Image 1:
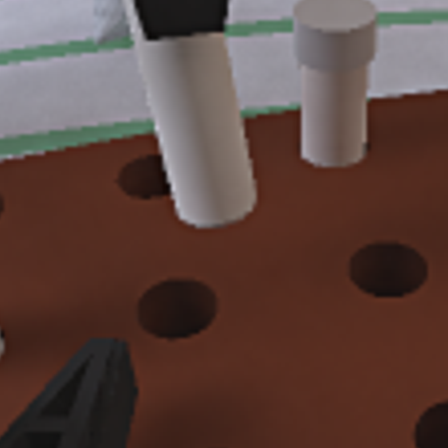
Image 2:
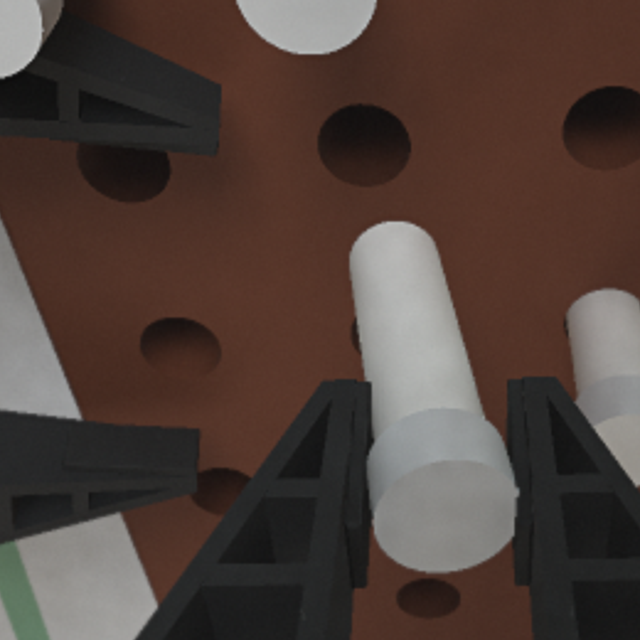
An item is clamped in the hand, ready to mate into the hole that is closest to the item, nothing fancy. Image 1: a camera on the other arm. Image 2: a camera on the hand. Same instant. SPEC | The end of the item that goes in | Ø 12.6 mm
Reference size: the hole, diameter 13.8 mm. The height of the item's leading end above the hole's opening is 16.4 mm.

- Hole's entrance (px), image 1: (177, 307)
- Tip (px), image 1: (218, 207)
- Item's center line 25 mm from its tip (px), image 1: (184, 62)
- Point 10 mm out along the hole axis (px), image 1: (169, 263)
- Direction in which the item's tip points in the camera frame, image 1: [0.11, 0.75, 0.65]
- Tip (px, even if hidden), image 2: (393, 258)
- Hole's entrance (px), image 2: (364, 146)
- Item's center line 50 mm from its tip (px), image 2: (441, 488)
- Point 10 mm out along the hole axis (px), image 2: (360, 182)
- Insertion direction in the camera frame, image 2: [0.00, -0.65, 0.76]
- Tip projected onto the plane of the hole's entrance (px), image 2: (396, 196)
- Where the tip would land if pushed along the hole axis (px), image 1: (226, 281)
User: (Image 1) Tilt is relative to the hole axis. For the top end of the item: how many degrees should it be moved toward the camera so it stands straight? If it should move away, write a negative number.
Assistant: +8.1°
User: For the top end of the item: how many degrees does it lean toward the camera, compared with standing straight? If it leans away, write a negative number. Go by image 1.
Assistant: -8.1°
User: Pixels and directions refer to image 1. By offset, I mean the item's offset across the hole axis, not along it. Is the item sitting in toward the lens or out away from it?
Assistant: out
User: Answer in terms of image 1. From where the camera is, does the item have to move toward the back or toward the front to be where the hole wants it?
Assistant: front
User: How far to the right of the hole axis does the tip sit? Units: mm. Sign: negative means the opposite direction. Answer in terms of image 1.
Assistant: 9
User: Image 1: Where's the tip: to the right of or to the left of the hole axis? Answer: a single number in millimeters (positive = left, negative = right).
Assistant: -9
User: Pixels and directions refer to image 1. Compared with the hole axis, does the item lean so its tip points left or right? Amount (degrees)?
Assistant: Right, 6.0 degrees
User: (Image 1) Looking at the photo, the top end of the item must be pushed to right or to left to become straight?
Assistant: right
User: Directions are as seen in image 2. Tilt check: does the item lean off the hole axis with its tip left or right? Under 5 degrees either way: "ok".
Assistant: Left
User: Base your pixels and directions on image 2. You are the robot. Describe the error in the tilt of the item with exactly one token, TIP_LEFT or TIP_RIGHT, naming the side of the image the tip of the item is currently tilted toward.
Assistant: TIP_LEFT
